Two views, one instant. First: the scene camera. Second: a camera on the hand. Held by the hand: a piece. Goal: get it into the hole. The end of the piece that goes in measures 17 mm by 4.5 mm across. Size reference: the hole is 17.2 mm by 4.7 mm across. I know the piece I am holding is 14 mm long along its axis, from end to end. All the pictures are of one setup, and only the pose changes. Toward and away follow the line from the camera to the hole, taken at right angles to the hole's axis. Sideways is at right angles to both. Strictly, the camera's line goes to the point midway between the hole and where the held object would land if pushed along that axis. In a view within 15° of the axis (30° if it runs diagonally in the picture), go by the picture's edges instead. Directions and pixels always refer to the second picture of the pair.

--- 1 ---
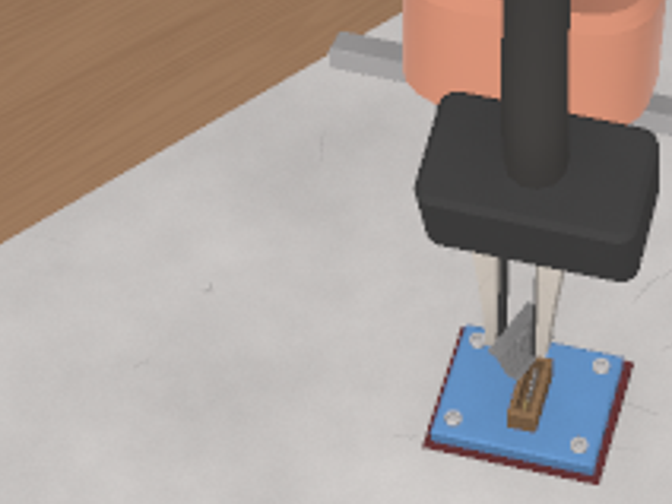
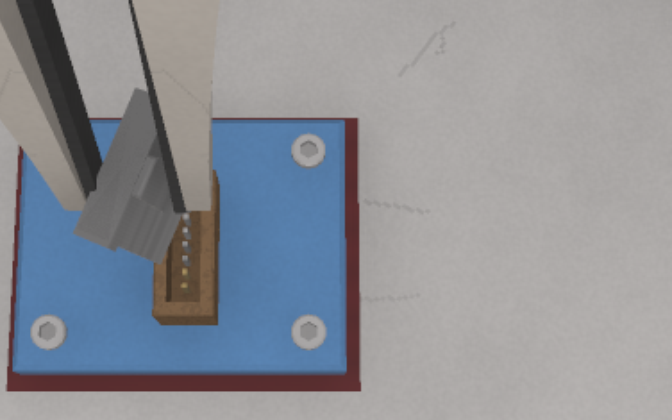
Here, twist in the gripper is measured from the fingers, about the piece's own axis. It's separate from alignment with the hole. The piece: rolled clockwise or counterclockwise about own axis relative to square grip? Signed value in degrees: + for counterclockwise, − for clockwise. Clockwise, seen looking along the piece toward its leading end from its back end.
-24.1
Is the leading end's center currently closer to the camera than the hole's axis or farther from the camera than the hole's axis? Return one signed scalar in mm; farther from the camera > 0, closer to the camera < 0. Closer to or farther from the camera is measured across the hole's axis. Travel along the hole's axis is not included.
2.5
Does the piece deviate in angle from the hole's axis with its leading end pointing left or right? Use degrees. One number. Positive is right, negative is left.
16.0
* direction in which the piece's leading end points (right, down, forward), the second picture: [0.30, 0.15, 0.94]

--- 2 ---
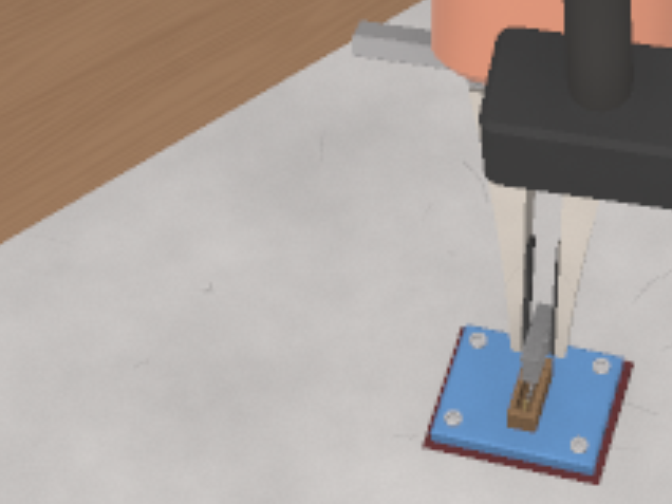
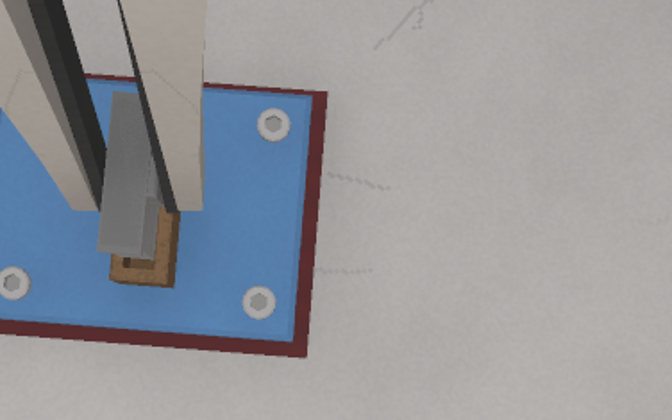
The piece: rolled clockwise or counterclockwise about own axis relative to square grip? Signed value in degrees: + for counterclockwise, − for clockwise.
-5.1
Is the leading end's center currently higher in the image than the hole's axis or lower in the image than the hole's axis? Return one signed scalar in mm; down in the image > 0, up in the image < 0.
0.5
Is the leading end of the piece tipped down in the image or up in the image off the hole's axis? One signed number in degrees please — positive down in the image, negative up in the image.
-0.3
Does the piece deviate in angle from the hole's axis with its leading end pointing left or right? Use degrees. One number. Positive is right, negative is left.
-1.8
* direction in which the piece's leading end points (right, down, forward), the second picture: [-0.02, 0.05, 1.00]

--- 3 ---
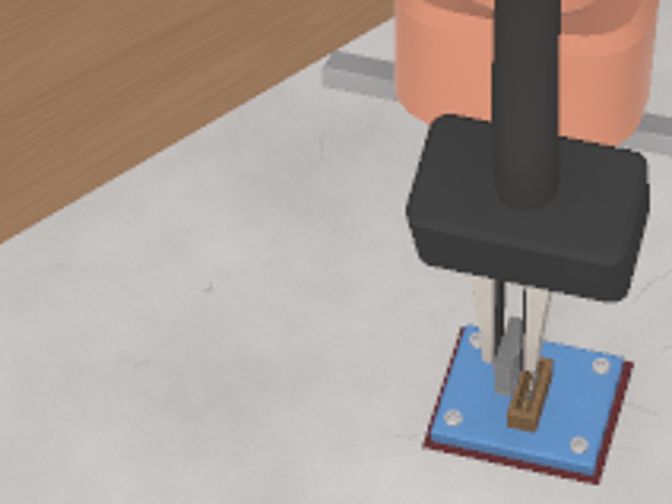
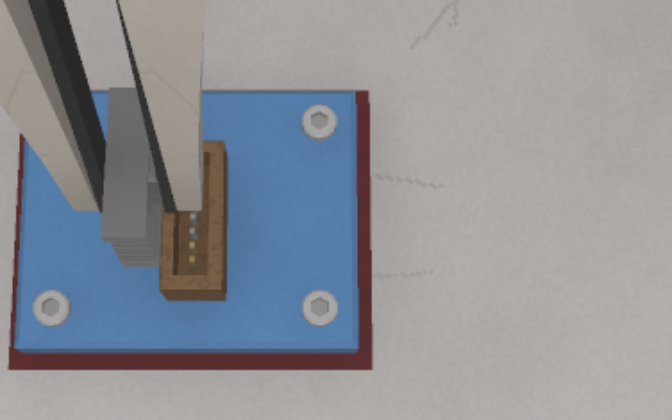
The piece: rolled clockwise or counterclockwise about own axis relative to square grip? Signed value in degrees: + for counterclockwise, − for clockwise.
0.0
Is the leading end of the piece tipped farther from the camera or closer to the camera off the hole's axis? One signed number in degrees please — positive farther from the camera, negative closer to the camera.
-4.6
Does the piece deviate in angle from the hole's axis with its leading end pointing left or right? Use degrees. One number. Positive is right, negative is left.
-2.7
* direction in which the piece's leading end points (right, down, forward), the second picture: [-0.01, 0.26, 0.97]

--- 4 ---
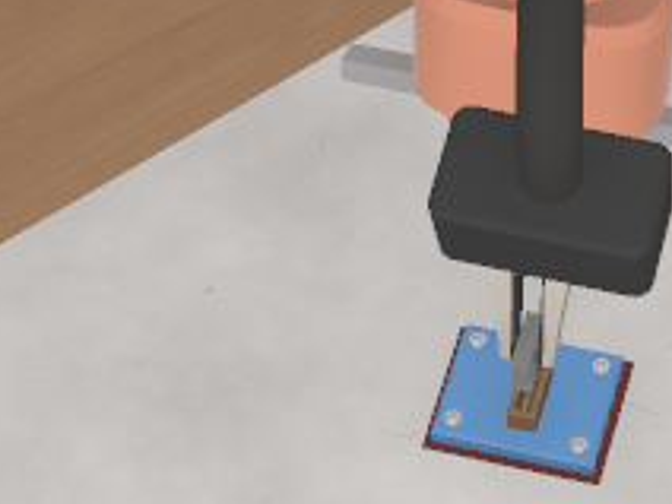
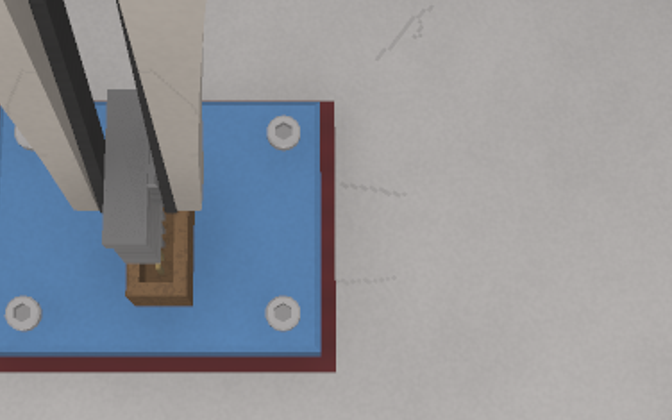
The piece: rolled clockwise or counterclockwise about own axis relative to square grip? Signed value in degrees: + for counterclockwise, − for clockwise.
0.0
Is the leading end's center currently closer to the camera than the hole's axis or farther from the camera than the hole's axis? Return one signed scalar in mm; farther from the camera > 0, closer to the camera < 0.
0.0
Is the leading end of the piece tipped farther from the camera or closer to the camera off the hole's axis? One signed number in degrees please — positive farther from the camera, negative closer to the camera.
0.0
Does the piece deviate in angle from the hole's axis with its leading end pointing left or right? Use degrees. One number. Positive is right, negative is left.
0.0
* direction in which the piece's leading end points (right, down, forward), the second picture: [0.00, 0.17, 0.99]

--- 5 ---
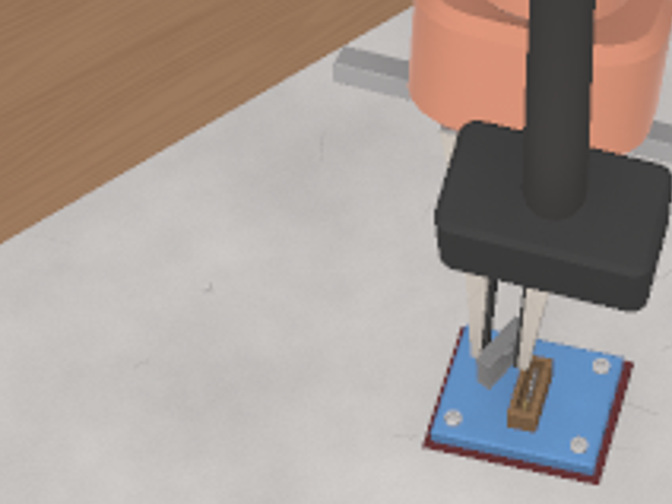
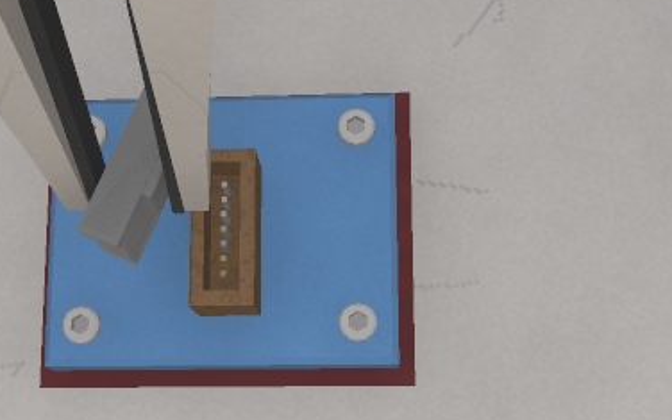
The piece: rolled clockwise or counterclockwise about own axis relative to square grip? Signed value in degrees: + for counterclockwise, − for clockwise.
-22.9
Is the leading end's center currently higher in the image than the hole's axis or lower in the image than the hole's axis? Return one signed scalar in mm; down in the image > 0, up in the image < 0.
-3.0
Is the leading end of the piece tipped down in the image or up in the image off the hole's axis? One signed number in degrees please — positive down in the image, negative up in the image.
0.1
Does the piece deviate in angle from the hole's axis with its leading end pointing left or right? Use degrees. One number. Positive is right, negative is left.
-3.7
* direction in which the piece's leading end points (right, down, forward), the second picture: [0.00, 0.17, 0.99]

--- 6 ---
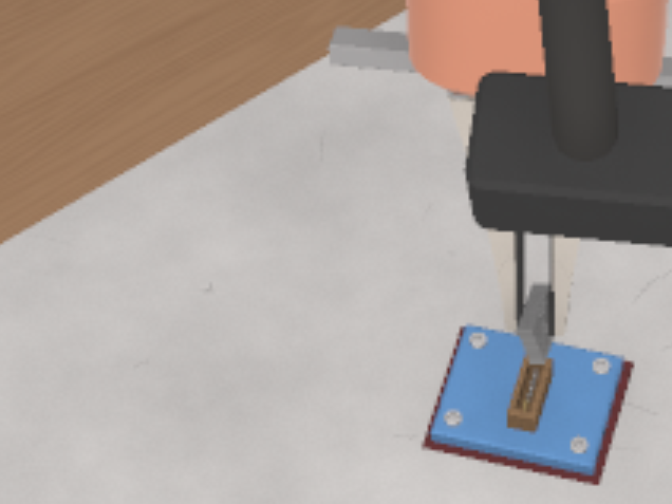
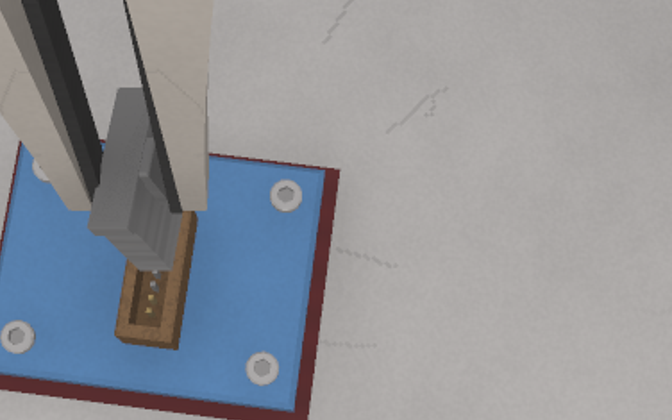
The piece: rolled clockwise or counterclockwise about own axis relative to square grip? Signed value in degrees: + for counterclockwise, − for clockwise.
-7.5
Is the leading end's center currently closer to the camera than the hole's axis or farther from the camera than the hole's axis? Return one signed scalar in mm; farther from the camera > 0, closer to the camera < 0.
0.6
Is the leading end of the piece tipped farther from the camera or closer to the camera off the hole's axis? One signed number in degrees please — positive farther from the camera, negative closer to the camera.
-17.4
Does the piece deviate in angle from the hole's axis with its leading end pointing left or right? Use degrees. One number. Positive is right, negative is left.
7.2
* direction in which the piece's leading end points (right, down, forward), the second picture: [0.26, 0.36, 0.90]
